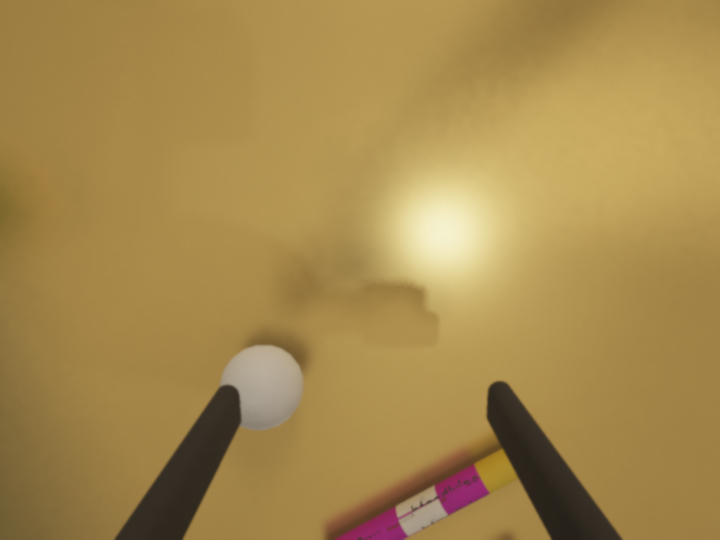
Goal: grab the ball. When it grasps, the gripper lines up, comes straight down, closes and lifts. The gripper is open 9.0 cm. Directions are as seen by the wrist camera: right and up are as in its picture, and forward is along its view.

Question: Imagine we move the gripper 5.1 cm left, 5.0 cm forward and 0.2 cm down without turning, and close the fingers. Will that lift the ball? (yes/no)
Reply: yes

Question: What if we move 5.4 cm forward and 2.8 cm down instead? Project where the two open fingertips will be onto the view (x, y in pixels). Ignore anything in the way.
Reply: (272, 425) and (452, 423)

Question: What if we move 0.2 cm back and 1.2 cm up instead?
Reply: (240, 372) and (486, 368)

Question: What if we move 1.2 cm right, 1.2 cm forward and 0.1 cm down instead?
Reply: (280, 397) and (505, 394)

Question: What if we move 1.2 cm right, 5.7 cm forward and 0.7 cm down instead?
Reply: (297, 380) and (475, 378)

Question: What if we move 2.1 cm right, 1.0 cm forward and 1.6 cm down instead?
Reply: (302, 437) and (530, 434)

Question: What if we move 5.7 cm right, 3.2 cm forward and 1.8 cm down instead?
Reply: (389, 421) and (590, 418)

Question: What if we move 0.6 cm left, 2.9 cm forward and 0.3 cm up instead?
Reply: (246, 376) and (450, 373)
